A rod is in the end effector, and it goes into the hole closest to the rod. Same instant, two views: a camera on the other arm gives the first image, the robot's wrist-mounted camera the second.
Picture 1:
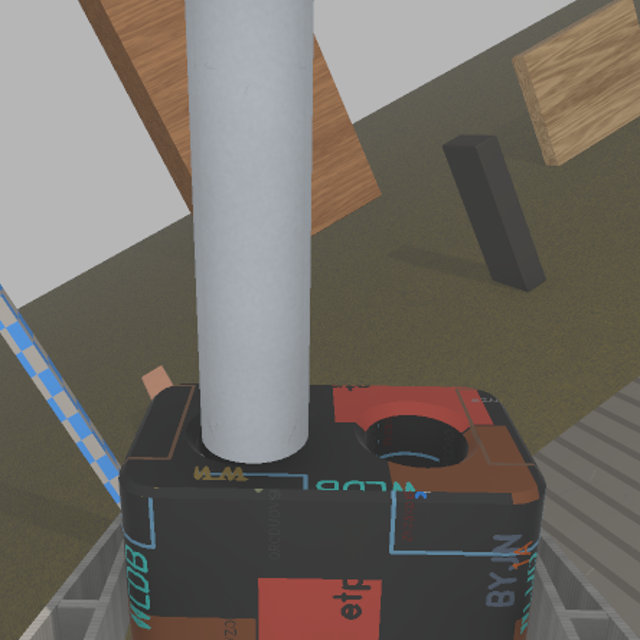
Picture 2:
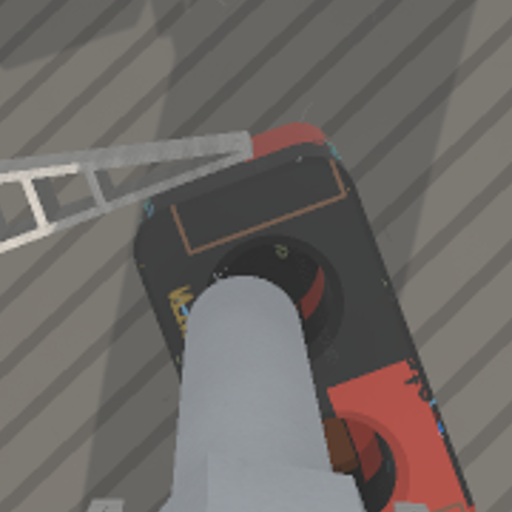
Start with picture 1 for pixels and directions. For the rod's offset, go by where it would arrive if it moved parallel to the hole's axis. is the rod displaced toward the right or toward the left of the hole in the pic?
toward the right
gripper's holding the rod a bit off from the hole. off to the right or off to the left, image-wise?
to the right
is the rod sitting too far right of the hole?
yes
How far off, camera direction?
5.7 mm too close to the camera.
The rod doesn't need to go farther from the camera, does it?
Yes, it does.
